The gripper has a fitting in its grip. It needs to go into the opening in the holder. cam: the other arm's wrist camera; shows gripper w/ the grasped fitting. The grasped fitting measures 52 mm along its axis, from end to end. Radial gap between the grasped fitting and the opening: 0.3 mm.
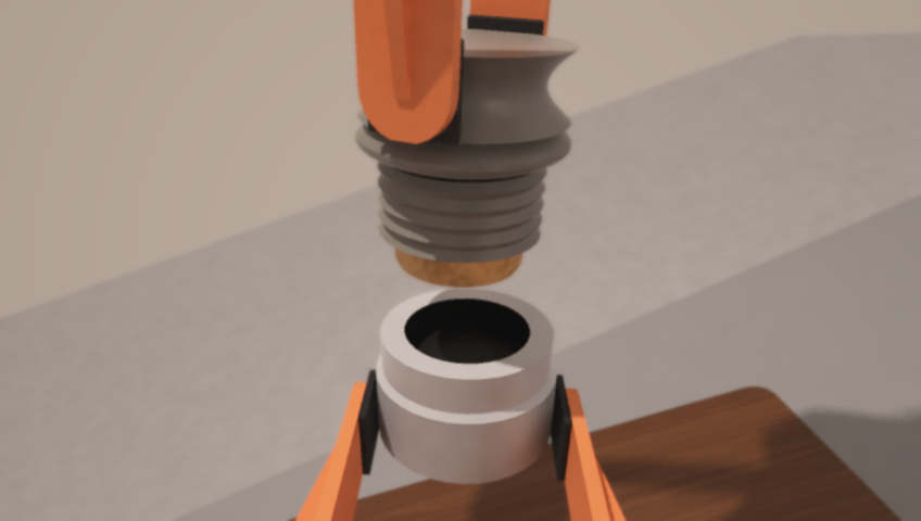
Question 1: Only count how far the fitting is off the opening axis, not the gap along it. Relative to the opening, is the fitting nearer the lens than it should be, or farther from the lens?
Farther
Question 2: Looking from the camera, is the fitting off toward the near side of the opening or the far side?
Far side
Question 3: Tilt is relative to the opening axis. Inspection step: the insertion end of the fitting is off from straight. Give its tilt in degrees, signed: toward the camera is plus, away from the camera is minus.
-2°
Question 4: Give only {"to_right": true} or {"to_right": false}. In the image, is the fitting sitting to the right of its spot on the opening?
{"to_right": false}
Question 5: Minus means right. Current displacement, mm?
2.6 mm
